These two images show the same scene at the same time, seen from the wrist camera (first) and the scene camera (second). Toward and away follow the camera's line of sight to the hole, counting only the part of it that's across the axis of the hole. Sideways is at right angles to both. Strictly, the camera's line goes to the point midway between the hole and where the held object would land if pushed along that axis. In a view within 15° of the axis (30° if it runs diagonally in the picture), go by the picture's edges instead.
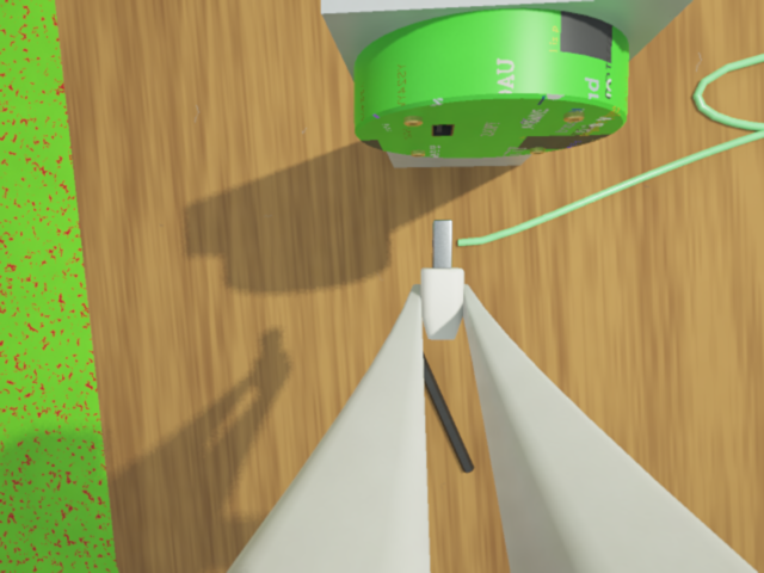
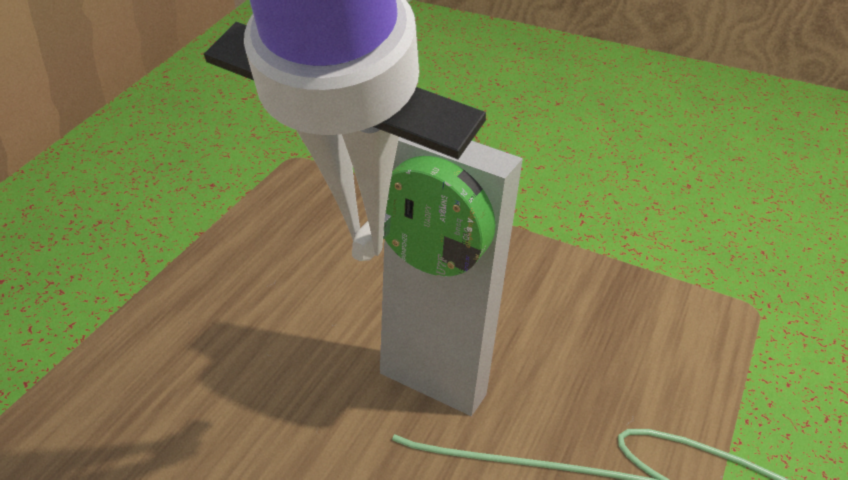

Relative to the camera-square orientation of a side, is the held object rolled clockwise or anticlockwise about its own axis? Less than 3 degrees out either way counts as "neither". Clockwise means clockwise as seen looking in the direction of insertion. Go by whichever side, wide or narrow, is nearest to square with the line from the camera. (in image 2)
Anticlockwise
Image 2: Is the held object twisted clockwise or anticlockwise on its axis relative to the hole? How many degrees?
Clockwise, 2 degrees
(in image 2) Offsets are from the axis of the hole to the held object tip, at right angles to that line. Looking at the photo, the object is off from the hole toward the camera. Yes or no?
Yes
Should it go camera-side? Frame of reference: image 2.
No.
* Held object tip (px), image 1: (441, 221)
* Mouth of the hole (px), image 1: (442, 130)
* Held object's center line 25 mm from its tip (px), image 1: (440, 319)
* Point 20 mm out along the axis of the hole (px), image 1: (442, 207)
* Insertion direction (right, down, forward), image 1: [0.00, -1.00, -0.07]
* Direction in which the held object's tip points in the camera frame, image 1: [0.00, -1.00, -0.05]
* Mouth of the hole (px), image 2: (409, 208)
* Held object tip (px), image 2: (387, 223)
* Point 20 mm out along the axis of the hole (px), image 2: (390, 227)
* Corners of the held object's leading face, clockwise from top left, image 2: (384, 212), (391, 215), (389, 233), (382, 230)
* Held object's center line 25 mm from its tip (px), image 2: (362, 247)
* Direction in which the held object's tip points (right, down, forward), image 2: [0.49, -0.52, 0.70]
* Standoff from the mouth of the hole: 24 mm
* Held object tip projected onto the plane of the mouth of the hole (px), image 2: (409, 201)
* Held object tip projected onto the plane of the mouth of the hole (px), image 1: (442, 125)
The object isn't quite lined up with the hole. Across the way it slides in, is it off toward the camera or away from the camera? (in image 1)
toward
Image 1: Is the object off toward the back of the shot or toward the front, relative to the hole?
Toward the front
